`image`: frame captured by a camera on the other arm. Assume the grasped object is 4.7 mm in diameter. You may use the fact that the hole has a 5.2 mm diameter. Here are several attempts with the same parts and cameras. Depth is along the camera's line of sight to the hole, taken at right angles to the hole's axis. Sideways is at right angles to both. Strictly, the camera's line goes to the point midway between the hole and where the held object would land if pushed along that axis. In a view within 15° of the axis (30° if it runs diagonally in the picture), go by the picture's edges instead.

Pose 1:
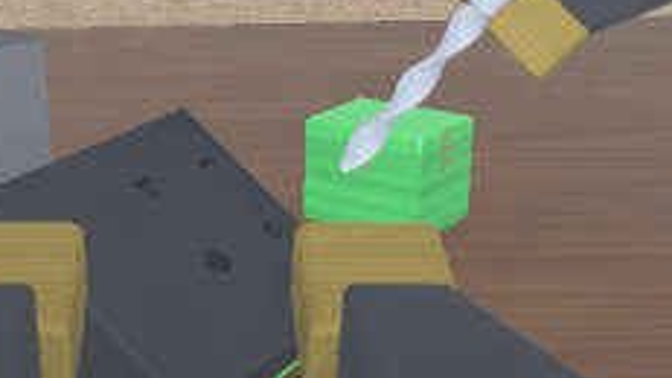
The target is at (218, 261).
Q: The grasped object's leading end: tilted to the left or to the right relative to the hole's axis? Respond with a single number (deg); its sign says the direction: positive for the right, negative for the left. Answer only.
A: -1
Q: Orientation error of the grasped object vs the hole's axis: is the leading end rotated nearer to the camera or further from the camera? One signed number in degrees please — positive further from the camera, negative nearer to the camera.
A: -5
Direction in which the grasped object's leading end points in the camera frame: [-0.54, 0.67, 0.52]
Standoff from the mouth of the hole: 27.6 mm

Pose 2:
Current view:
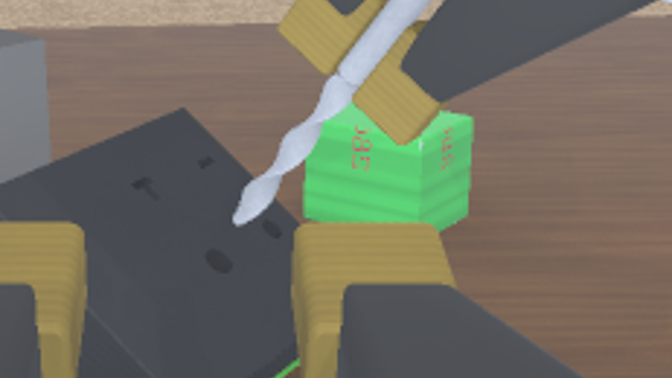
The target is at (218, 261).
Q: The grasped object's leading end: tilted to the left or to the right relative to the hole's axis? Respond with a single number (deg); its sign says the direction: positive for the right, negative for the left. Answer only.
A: 0
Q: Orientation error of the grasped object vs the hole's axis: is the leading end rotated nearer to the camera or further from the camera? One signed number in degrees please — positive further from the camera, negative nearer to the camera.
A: 0
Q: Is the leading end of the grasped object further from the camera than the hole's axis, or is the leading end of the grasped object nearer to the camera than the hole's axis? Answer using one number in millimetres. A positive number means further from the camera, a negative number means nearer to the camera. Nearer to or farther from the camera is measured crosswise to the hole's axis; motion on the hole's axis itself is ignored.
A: 0.7
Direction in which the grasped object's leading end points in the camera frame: [-0.49, 0.64, 0.59]
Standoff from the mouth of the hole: 8.8 mm

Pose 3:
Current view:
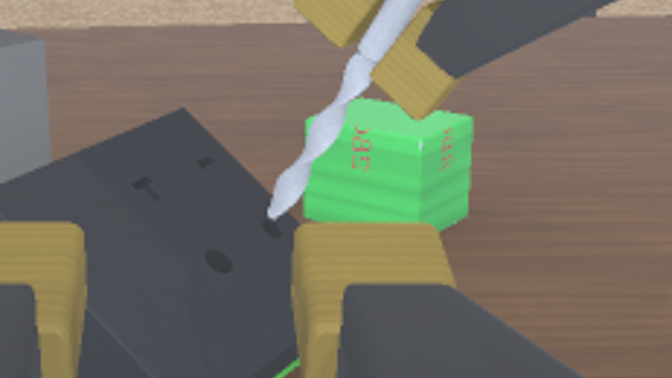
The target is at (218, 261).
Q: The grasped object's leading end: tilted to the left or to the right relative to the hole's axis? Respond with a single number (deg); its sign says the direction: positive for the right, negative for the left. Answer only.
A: 6
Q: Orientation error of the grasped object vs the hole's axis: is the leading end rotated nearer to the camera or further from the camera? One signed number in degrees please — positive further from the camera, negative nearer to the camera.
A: -5
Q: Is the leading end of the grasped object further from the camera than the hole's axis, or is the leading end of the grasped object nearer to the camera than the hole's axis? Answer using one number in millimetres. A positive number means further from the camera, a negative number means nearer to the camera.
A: 8.1
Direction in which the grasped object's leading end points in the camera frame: [-0.43, 0.74, 0.51]
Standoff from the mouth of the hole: 8.9 mm

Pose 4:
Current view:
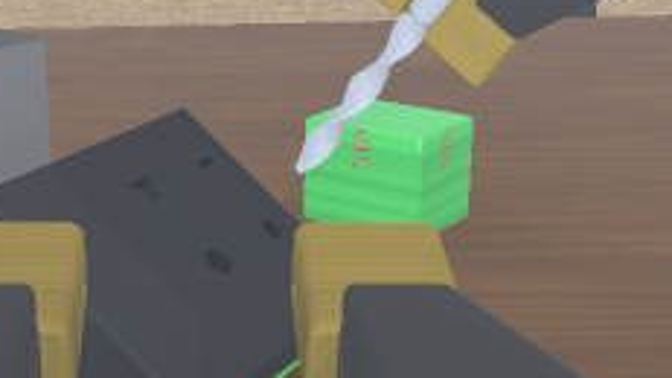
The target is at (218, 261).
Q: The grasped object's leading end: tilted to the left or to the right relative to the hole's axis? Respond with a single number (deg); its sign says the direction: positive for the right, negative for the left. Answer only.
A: 0
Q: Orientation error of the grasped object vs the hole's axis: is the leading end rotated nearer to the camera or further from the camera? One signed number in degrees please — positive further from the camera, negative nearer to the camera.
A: 0
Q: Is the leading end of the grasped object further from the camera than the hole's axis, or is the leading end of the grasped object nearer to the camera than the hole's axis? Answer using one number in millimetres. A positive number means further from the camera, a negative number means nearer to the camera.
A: 4.3
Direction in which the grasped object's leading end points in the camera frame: [-0.49, 0.64, 0.59]
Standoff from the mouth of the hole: 21.4 mm
